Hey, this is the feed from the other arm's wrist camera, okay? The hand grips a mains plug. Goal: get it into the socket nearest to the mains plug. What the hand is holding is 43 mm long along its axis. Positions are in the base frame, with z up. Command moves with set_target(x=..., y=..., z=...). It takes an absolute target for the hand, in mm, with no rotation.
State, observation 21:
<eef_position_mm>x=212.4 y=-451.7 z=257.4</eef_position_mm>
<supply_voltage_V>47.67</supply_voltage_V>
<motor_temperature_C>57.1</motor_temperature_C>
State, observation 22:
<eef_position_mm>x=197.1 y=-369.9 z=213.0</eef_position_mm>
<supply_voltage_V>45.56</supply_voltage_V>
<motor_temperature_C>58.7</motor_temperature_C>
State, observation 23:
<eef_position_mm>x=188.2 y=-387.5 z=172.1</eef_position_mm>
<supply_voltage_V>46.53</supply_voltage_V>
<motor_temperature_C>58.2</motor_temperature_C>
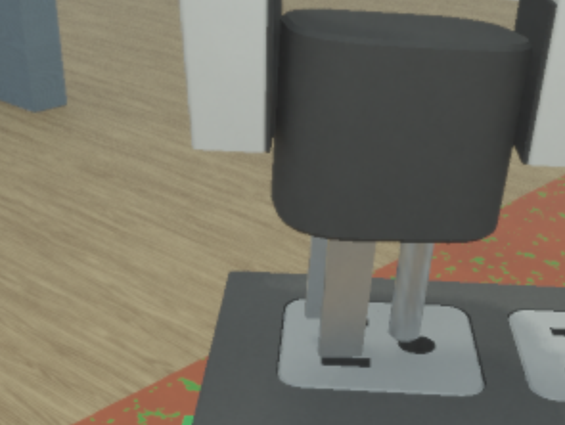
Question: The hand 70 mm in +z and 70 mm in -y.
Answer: set_target(x=188.2, y=-457.5, z=242.1)
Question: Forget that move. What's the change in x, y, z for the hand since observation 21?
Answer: x=-24.2 y=64.2 z=-85.3
